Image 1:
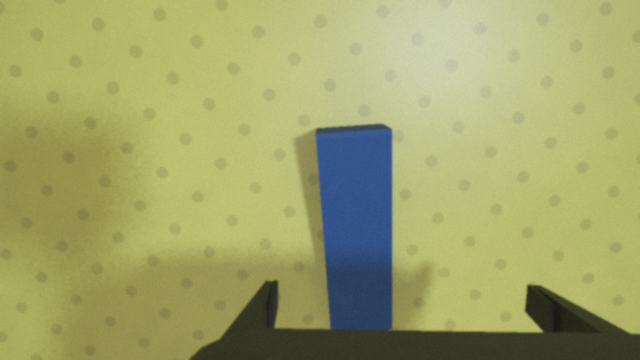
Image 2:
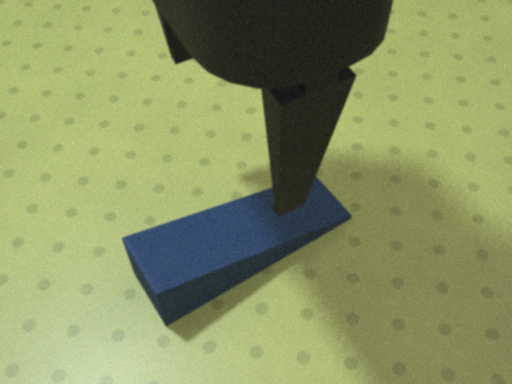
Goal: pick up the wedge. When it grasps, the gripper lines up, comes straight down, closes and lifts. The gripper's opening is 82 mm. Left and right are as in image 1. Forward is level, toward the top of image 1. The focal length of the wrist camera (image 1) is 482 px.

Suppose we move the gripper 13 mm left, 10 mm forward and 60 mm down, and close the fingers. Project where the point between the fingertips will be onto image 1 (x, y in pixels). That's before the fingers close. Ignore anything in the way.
(350, 219)

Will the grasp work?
Yes.
